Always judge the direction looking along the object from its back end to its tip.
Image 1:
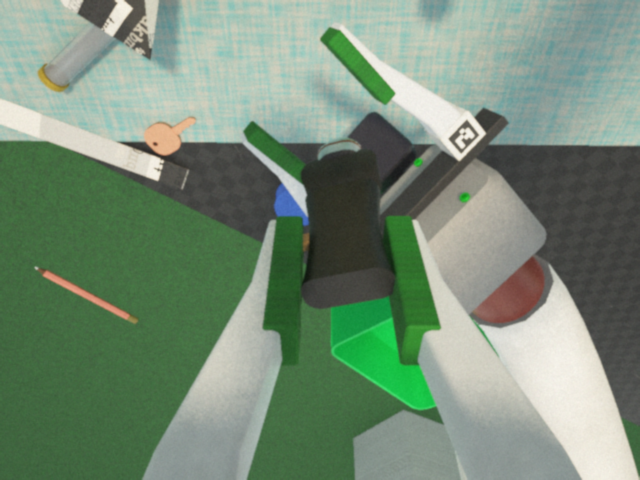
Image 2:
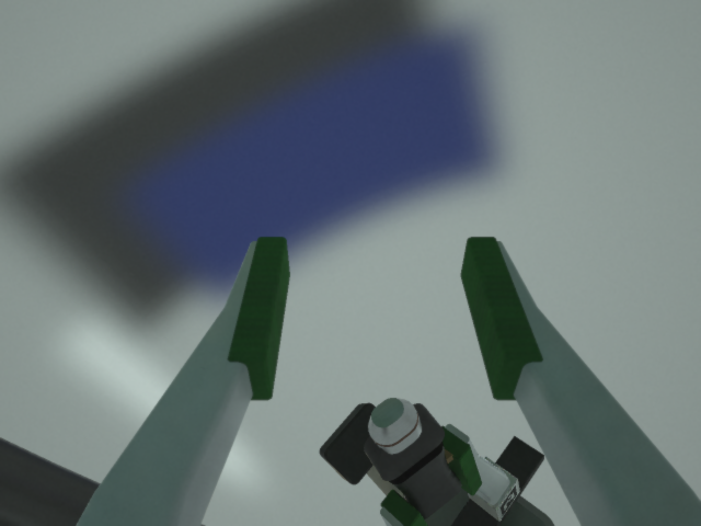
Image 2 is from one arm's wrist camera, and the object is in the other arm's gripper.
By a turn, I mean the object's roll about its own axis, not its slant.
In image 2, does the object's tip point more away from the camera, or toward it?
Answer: toward
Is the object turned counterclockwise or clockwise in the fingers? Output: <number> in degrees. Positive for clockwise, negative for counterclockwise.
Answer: -15
